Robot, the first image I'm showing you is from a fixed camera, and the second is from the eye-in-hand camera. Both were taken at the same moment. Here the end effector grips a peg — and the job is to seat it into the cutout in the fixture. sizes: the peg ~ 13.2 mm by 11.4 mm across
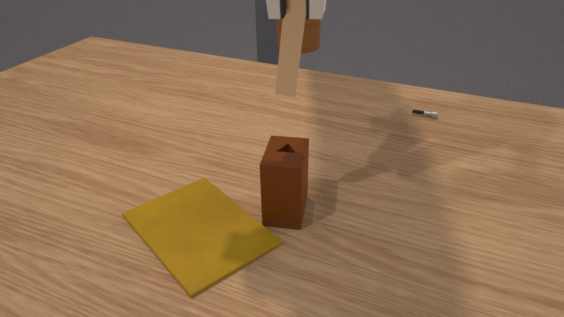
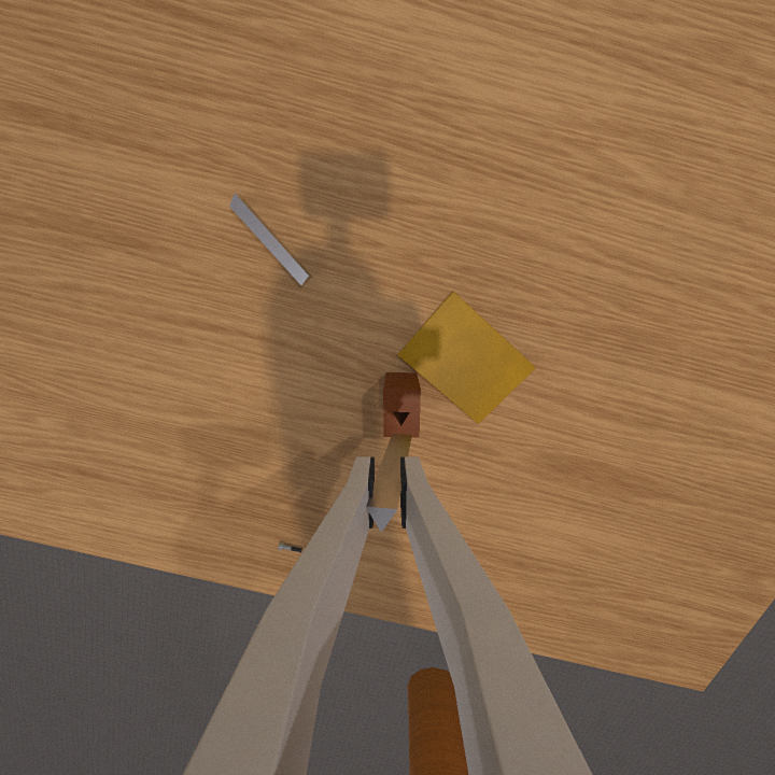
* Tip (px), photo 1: (286, 93)
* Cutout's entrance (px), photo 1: (286, 149)
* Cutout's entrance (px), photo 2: (401, 416)
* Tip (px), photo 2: (401, 439)
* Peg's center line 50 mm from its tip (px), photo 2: (391, 478)
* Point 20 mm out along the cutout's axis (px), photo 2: (401, 426)
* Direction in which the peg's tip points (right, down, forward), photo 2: [0.15, -0.22, 0.96]
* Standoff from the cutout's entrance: 43.4 mm
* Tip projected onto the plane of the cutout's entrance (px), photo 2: (401, 415)
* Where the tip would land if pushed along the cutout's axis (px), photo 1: (286, 149)
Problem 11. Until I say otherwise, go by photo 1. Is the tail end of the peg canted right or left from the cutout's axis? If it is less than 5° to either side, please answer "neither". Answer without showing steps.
Right
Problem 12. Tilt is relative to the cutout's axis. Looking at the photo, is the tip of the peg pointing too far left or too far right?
It's pointing too far left.
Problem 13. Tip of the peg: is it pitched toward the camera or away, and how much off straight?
Away, 4°
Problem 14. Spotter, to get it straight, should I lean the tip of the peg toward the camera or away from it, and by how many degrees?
Toward the camera, 4°
